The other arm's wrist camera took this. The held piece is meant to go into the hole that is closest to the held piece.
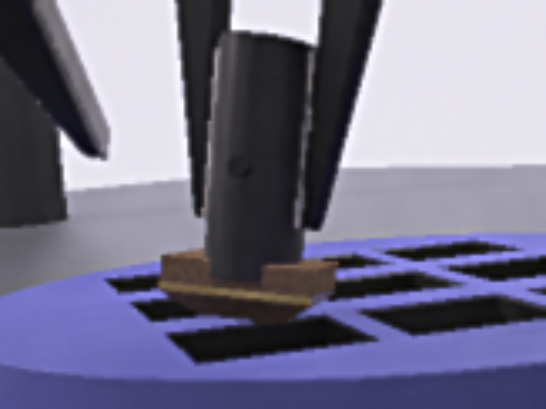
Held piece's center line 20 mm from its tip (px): [259, 198]

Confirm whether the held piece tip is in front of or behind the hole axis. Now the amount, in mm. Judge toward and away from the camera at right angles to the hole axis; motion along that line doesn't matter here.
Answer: Unclear from this view: probably between 8.0 mm behind and 21.0 mm behind. I'd look again from closer, or from another side.
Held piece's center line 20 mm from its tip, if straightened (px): [240, 198]

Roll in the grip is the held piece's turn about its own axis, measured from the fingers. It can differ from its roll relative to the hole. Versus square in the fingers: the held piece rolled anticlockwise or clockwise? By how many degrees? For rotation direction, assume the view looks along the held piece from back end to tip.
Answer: 19.9° anticlockwise

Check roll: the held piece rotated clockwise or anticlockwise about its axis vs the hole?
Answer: Clockwise
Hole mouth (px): [266, 336]

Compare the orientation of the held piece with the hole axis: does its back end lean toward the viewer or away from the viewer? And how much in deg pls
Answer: 2.6° away

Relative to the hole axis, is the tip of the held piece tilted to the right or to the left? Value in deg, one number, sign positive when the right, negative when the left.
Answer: -9.3

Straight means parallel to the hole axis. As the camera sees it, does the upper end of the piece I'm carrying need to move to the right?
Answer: No
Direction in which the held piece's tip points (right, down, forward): [-0.09, 0.99, 0.13]
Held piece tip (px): [249, 315]
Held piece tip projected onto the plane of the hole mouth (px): [250, 325]
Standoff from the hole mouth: 1.7 mm

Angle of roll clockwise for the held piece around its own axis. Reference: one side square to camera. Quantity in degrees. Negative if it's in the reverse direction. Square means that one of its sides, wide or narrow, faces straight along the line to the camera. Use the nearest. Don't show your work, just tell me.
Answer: 12.3
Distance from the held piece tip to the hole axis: 11.8 mm
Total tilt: 9.6°
